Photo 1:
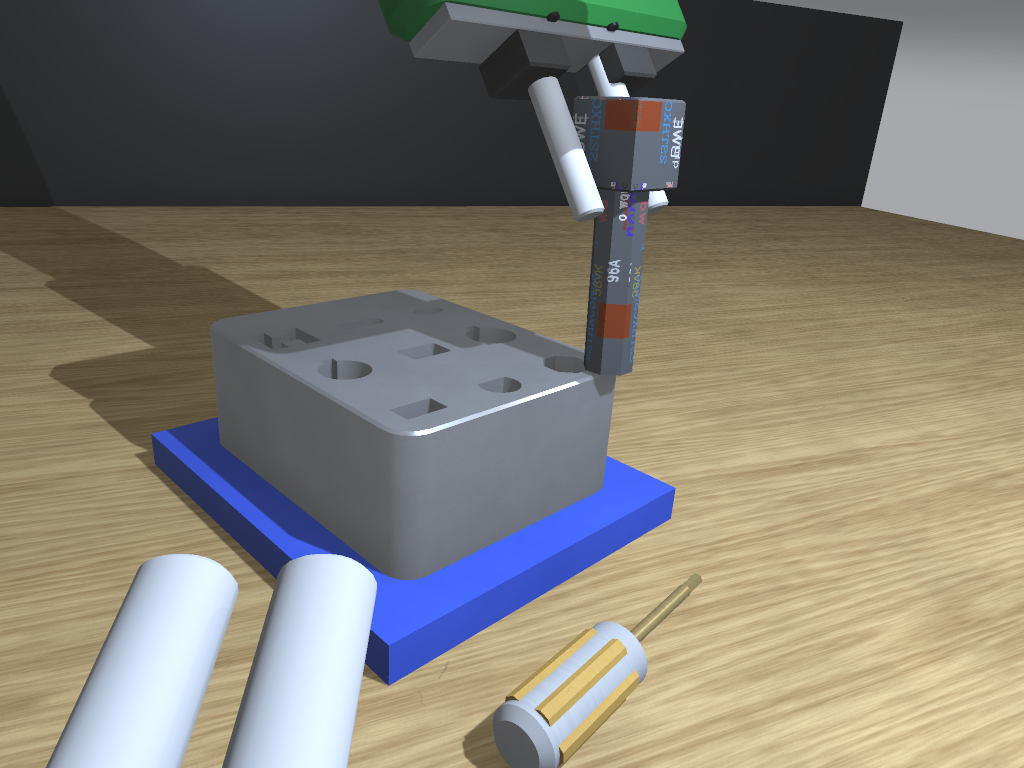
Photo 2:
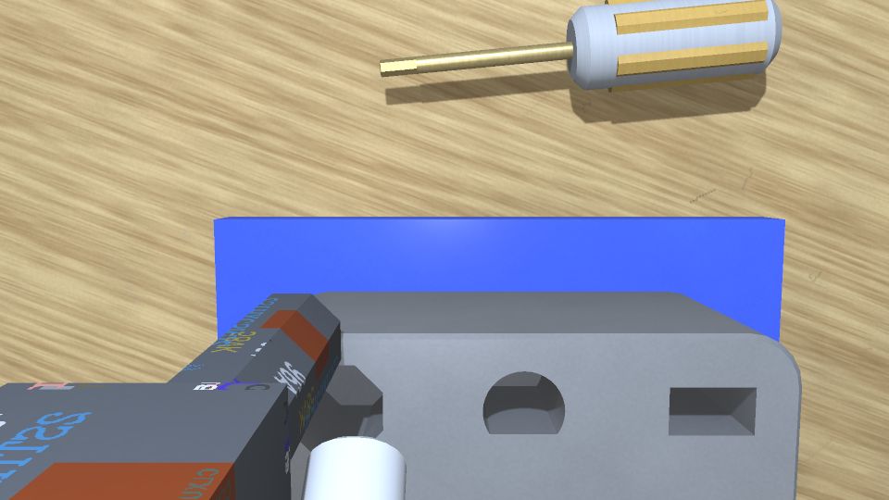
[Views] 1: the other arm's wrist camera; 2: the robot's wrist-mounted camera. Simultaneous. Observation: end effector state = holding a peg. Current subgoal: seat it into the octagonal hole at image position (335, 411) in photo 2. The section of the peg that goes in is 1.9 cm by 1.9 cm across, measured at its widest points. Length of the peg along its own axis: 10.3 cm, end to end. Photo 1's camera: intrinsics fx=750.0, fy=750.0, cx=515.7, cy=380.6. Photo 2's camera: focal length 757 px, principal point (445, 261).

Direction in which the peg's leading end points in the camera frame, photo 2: [0.00, -0.15, 0.99]
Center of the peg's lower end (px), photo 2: (293, 340)
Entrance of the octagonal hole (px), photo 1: (566, 364)
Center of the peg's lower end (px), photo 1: (607, 367)
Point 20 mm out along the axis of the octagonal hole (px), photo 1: (571, 317)
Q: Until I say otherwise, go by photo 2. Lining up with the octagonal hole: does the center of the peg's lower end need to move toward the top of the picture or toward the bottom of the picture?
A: Down
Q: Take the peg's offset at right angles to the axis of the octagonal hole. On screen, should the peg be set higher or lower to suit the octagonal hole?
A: lower
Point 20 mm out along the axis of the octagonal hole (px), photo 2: (319, 446)
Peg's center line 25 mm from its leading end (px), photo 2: (263, 378)
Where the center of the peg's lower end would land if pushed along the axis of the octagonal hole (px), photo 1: (607, 370)
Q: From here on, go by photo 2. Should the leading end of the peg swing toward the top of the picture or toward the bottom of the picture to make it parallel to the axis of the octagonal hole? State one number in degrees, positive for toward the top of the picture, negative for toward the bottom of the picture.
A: -2
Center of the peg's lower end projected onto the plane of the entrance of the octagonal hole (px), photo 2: (294, 338)
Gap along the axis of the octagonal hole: 1.4 mm
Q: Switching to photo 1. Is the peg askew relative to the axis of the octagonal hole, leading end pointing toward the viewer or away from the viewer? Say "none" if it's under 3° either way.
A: none
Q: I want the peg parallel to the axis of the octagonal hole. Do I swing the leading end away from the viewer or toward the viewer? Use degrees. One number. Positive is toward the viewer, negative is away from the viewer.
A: -1
